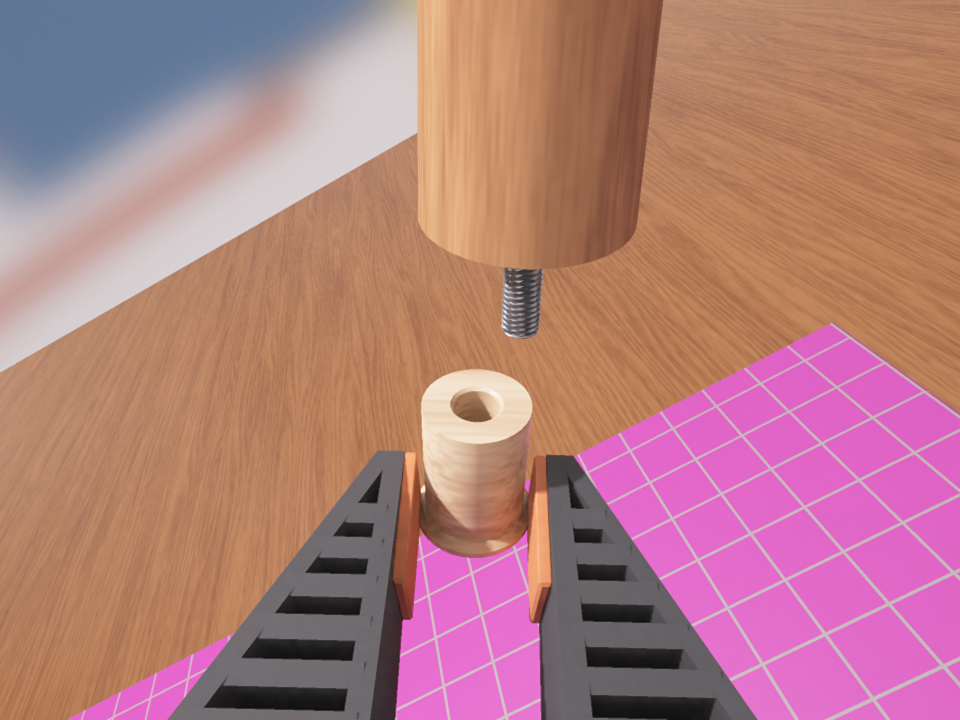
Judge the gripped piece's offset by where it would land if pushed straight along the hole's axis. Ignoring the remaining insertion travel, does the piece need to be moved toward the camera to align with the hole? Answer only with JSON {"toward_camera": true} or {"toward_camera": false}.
{"toward_camera": true}
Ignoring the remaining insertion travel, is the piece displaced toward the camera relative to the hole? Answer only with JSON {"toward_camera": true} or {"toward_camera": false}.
{"toward_camera": false}
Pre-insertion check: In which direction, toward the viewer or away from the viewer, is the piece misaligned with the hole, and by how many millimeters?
Away from the viewer, 15 mm
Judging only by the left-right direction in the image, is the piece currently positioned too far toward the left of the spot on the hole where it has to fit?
No
